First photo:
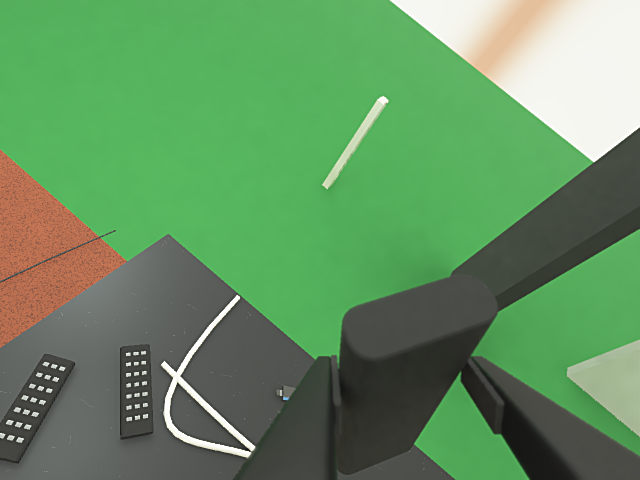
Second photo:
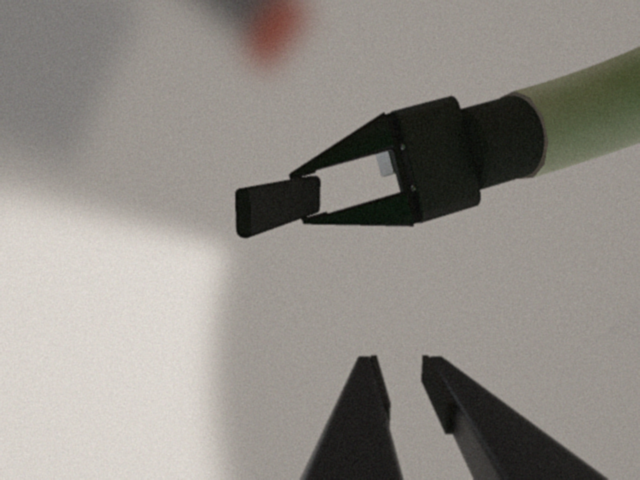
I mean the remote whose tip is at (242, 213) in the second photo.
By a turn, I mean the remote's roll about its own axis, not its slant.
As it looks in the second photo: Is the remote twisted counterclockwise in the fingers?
no
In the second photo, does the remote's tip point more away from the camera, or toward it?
toward
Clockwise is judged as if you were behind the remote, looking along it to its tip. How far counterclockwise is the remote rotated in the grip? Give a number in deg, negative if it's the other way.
19.4
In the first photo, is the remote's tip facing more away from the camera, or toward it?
away
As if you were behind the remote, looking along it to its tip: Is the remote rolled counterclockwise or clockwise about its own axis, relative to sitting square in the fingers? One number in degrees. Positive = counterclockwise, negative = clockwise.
19.4
